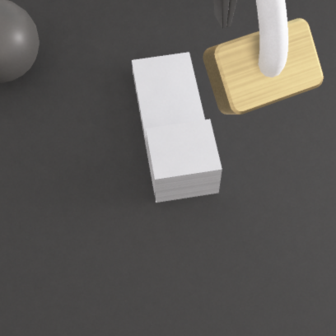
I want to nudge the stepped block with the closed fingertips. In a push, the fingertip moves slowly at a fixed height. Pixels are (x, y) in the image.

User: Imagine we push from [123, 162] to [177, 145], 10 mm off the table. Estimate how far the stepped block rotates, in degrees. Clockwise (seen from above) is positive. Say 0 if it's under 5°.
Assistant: -17

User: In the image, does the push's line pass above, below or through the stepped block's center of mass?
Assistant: Below it

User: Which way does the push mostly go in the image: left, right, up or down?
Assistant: right
